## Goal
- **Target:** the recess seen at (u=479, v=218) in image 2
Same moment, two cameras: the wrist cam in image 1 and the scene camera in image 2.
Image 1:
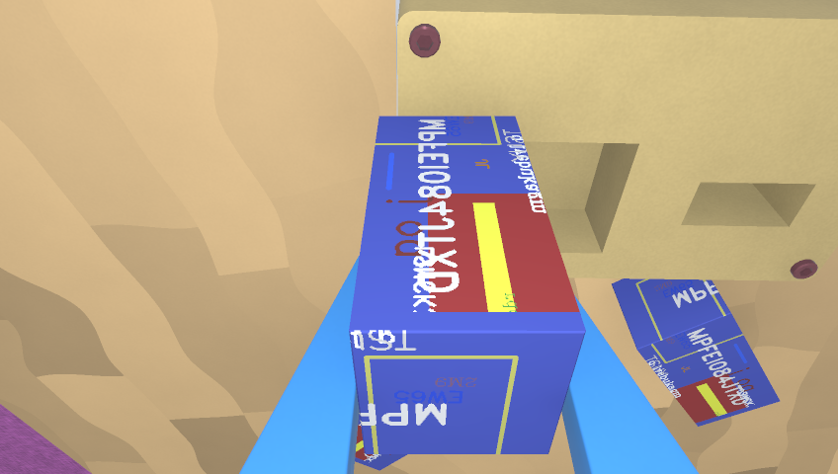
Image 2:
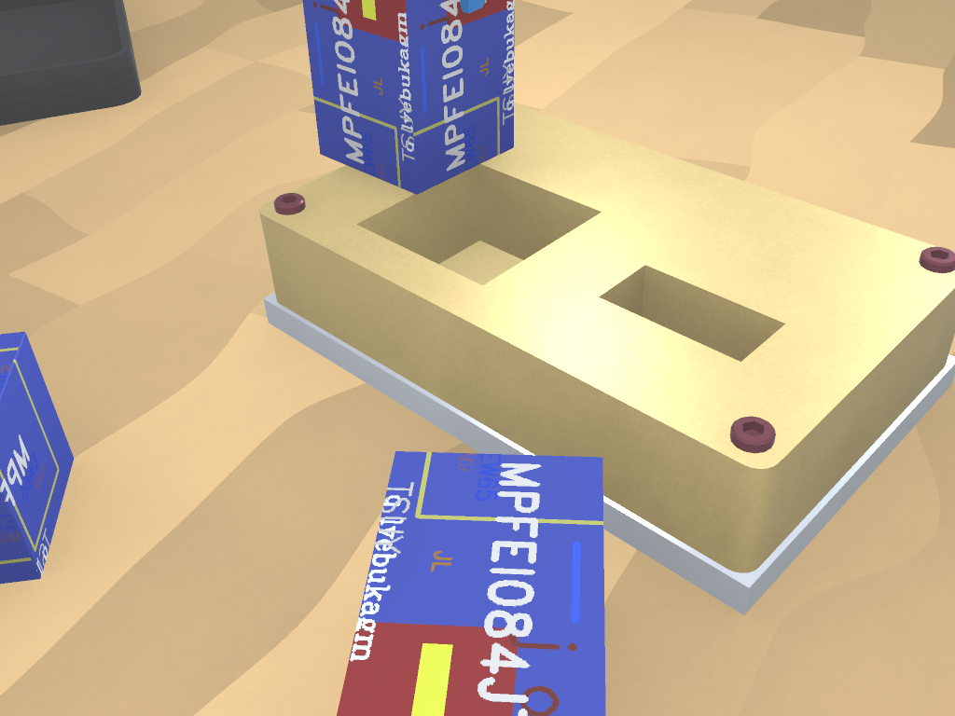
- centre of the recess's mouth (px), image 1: (551, 202)
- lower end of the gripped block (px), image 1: (444, 174)
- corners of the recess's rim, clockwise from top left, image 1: (490, 141), (639, 143), (601, 253), (476, 251)
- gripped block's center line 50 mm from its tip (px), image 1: (456, 339)
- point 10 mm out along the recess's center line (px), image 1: (559, 227)
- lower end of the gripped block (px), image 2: (417, 151)
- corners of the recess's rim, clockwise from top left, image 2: (356, 224), (476, 162), (601, 211), (482, 285)
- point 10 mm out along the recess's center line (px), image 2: (476, 172)
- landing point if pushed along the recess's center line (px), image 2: (418, 161)
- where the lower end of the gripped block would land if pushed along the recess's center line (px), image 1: (444, 168)
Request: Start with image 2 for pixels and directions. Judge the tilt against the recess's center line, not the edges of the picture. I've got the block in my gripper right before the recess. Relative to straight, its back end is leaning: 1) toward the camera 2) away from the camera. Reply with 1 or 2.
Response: 2
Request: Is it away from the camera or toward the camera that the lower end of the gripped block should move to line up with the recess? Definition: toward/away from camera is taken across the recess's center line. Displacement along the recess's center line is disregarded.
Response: toward
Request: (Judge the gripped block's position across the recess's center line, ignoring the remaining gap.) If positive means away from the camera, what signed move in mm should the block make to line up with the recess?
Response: -26.4 mm
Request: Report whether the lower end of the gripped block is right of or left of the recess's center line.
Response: left
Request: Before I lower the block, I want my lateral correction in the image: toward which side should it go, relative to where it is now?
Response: The right.
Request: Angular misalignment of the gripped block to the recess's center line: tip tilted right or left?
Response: left
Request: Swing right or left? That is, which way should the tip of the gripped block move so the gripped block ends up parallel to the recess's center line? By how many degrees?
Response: right, 2°
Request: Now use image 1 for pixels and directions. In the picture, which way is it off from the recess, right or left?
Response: left
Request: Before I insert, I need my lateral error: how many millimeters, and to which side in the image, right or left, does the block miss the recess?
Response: 23.6 mm, left
